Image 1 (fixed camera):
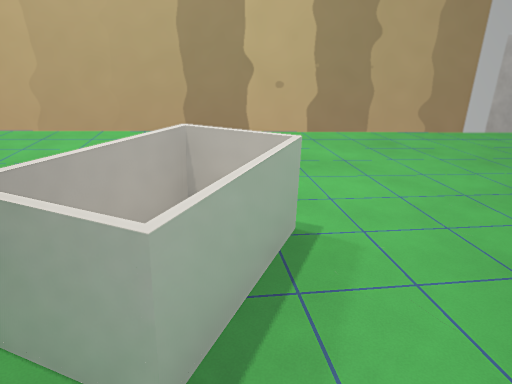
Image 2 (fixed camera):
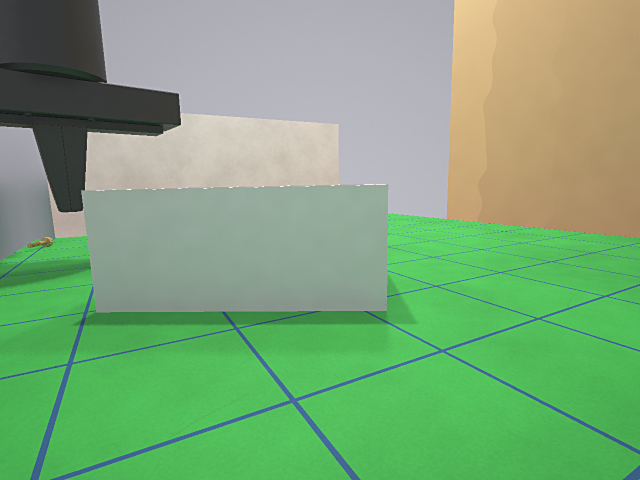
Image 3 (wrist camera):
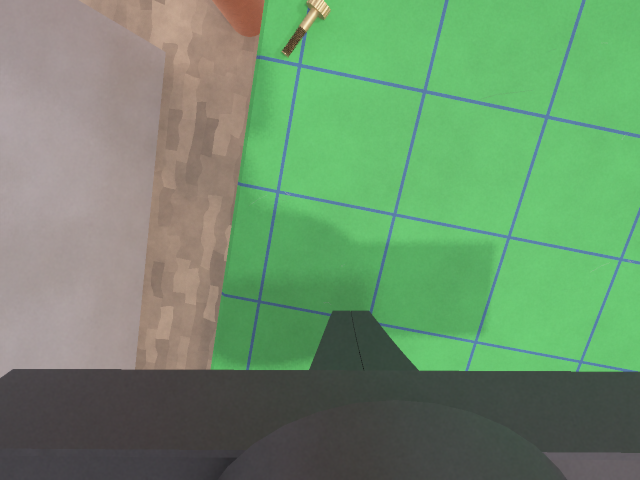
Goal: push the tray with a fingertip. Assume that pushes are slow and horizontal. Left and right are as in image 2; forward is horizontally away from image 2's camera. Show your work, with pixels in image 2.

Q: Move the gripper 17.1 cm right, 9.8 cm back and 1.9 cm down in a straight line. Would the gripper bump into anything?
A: Path of the gripper's tip: [70, 211] to [300, 262]
Height above the table: 3.9 cm to 2.1 cm
After 7.8 cm, a finger hits the tray at [155, 188].
Answer: Yes
